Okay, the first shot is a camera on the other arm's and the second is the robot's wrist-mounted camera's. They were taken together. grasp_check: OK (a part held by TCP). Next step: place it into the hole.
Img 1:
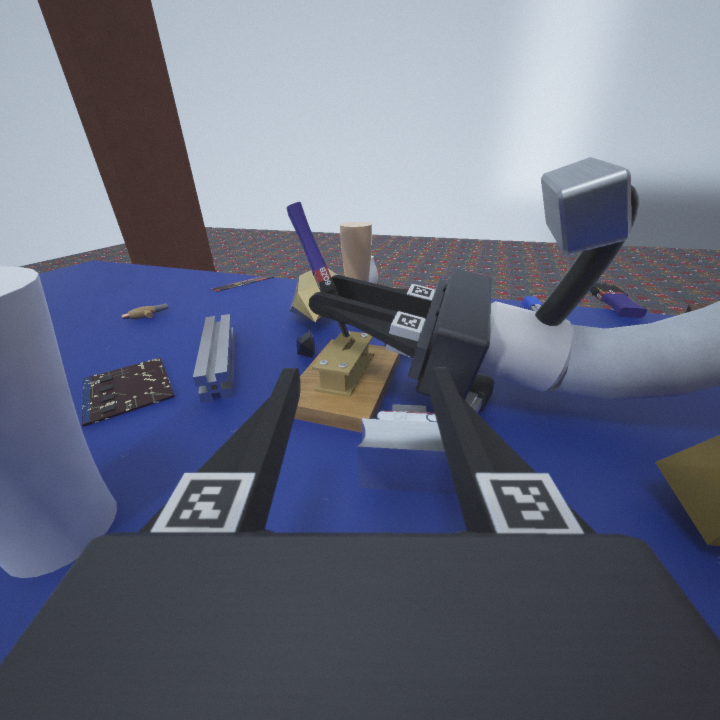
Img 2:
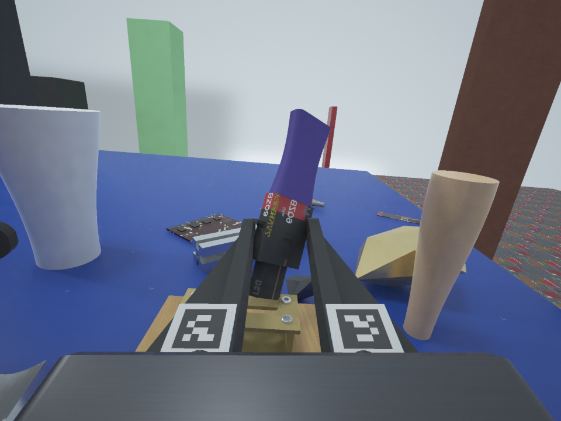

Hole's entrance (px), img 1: [349, 344]
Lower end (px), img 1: [346, 336]
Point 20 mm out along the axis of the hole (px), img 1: [348, 316]
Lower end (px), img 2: [265, 297]
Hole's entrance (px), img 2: [256, 309]
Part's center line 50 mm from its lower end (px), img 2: [292, 192]
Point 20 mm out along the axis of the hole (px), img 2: [258, 270]
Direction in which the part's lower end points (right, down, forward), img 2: [-0.25, 0.96, -0.12]
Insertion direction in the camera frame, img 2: [-0.07, 0.94, 0.34]
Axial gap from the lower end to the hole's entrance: 3.9 mm
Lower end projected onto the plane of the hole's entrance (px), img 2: [264, 305]
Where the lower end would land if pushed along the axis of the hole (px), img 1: [347, 341]

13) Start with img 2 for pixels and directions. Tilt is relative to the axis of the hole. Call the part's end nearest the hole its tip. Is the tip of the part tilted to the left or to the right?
The tip is tilted to the left.

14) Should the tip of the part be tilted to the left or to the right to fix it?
The tip should be tilted to the right.

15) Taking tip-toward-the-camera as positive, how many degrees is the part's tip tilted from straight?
26 degrees

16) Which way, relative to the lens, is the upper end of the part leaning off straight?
Away from the lens

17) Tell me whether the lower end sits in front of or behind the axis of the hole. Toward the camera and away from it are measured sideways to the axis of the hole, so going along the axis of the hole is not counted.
Behind

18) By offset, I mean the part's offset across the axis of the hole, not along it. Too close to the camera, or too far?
Too far.

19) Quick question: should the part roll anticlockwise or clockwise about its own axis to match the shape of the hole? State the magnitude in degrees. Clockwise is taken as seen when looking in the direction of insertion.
Clockwise, 31°
